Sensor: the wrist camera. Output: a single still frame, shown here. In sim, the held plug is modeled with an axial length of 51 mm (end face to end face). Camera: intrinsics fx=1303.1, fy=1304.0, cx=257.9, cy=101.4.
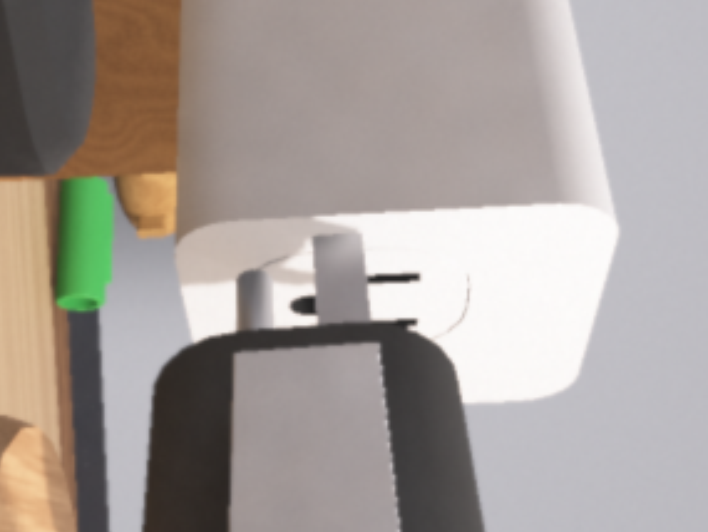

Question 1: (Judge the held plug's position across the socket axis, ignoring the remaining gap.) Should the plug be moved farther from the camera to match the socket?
Yes
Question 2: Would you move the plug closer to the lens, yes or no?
No
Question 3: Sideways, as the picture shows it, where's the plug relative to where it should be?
Too far left
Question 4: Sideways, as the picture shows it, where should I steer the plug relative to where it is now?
Further right
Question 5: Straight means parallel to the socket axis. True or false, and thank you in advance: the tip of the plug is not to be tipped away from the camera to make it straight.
True
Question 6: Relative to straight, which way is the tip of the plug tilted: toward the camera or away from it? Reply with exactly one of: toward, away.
away
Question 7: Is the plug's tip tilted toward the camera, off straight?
No.
